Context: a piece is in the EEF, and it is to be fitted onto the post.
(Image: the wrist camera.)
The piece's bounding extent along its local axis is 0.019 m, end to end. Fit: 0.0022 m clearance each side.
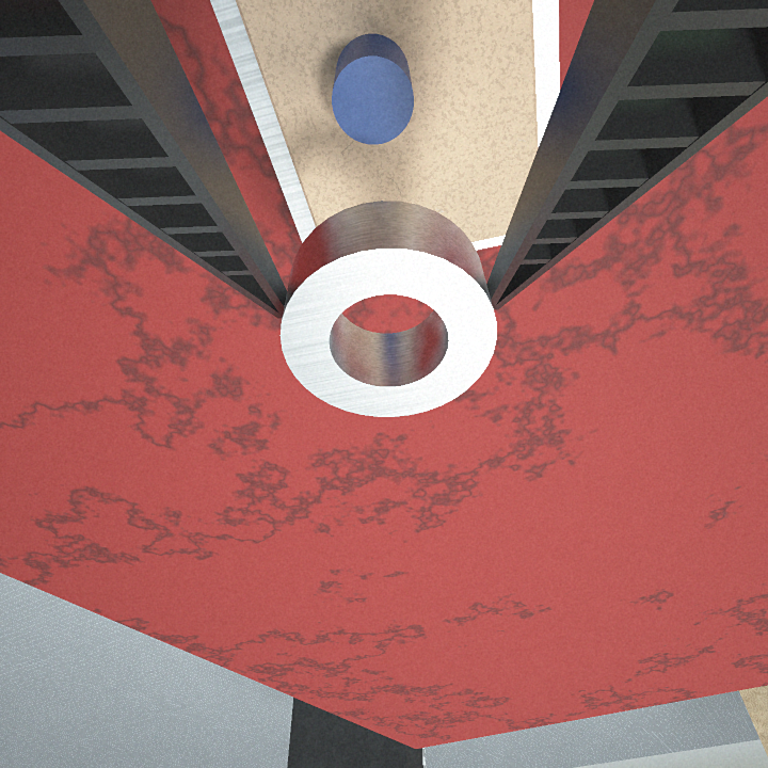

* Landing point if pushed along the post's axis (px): (383, 209)
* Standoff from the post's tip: 41.6 mm
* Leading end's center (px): (387, 291)
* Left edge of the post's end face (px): (331, 103)
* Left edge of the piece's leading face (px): (291, 293)
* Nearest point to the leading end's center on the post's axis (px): (373, 171)
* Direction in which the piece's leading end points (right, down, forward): [-0.03, -0.70, 0.71]
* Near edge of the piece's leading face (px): (385, 200)
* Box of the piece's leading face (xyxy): [290, 200, 483, 362]
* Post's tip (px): (372, 102)
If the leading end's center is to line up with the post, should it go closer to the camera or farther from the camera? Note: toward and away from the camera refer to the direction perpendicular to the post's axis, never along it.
Closer
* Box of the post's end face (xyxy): [331, 56, 413, 144]
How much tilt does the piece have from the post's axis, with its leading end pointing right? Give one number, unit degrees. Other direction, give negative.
0.0
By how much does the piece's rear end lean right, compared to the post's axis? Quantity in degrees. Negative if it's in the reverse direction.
0.0
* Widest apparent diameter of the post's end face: 89 px
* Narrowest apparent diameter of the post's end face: 82 px
